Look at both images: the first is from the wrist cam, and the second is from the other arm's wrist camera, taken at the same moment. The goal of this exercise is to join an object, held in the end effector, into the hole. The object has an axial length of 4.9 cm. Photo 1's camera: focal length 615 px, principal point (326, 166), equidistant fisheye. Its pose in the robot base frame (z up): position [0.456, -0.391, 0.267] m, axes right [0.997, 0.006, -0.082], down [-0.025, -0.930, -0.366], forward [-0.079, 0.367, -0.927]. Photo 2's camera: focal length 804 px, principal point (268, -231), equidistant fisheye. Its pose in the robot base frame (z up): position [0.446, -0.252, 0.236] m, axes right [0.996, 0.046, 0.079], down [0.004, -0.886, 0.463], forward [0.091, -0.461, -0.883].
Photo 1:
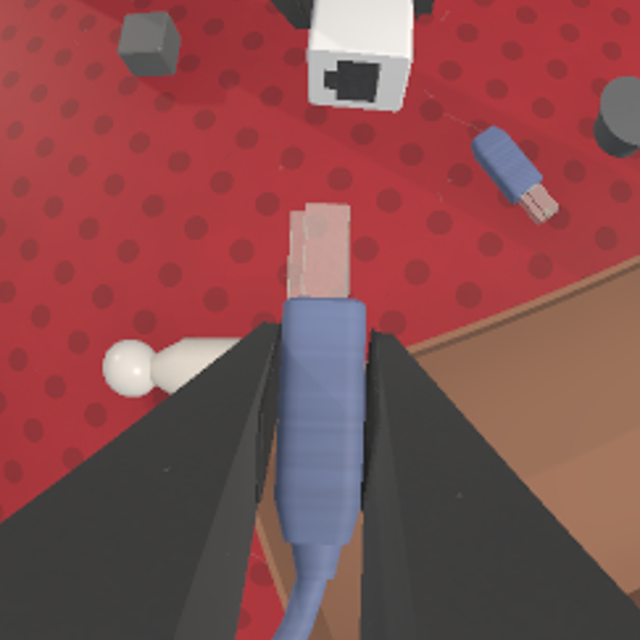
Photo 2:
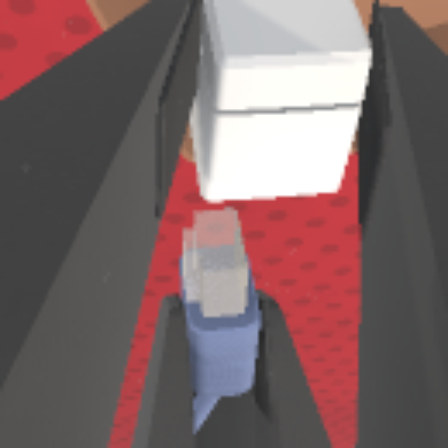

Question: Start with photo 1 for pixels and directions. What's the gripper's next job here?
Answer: Swing the object's tail end 3.4° to the left, pivoting on its leading end. Move the object 3.0 mm to the right and 1.8 mm toward the viewer. Then push it straight in.
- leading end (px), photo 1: (327, 217)
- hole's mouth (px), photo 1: (357, 82)
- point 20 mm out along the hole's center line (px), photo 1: (348, 188)
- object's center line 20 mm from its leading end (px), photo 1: (323, 343)
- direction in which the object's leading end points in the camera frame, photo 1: [0.03, -0.90, 0.44]
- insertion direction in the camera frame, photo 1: [0.09, -0.90, 0.44]
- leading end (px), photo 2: (220, 239)
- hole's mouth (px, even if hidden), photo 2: (260, 145)
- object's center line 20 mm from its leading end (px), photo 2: (218, 301)
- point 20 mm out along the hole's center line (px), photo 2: (244, 231)
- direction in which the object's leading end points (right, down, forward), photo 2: [0.06, -0.92, -0.39]
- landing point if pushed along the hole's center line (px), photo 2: (234, 136)
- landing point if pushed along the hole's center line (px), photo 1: (339, 86)
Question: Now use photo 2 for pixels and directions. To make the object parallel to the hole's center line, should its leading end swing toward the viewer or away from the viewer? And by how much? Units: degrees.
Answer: 0.8° away
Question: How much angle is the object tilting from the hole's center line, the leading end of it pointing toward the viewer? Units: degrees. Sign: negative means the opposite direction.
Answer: 0.8
